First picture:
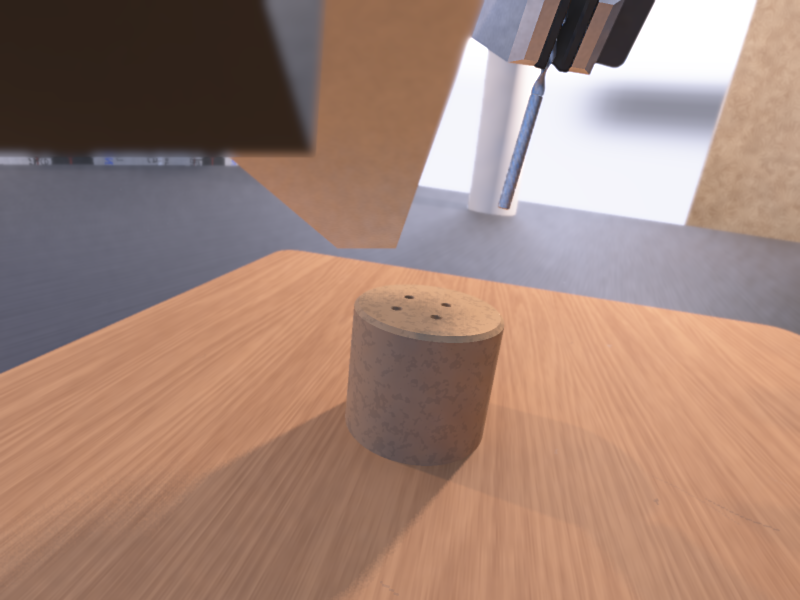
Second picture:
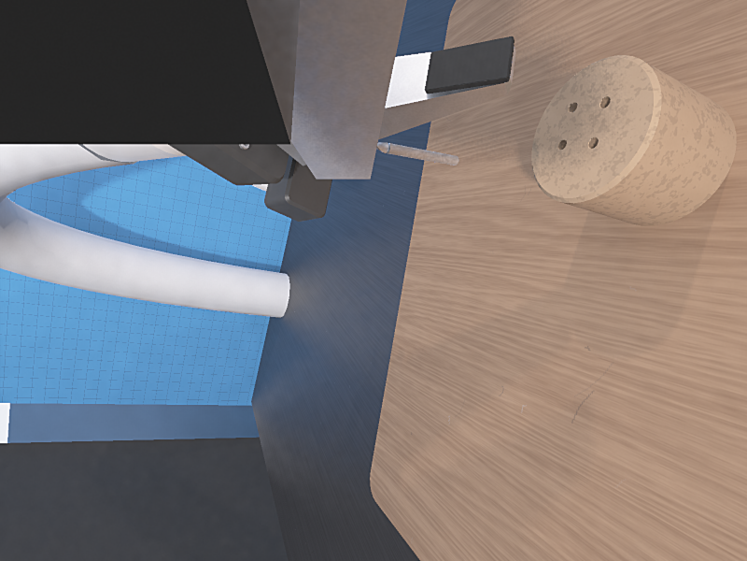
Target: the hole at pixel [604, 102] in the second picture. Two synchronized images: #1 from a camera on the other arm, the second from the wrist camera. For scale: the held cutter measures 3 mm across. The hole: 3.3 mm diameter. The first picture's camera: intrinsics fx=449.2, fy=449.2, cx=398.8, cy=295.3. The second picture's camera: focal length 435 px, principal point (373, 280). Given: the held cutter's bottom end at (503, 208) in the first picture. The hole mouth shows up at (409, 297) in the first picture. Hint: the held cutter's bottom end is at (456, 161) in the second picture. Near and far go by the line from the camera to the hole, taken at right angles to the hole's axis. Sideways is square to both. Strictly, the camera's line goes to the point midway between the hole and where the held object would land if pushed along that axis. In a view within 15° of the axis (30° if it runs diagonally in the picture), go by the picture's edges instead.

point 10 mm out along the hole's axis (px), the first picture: (412, 267)
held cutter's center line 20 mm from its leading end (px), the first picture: (528, 121)
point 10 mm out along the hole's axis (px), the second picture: (582, 92)
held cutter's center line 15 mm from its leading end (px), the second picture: (417, 153)
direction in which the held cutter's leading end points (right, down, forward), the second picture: [0.89, 0.02, 0.46]
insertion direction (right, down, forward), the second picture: [0.89, 0.13, 0.44]
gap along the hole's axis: 34.0 mm
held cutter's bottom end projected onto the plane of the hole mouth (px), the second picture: (533, 185)
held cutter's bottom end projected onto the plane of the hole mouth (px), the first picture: (479, 338)
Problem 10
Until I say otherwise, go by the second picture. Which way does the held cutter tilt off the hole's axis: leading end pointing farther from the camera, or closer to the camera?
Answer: farther
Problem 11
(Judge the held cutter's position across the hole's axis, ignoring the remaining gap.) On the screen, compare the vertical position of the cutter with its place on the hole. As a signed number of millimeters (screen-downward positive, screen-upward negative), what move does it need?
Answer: -30.9 mm
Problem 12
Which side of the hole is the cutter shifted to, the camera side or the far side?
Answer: The far side, 11.6 mm.
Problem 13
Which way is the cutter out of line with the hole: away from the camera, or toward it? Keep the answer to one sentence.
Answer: It is out of line away from the camera.
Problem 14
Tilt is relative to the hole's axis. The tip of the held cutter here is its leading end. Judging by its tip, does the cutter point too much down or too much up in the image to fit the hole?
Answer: up
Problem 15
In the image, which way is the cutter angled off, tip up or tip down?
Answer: Tip up
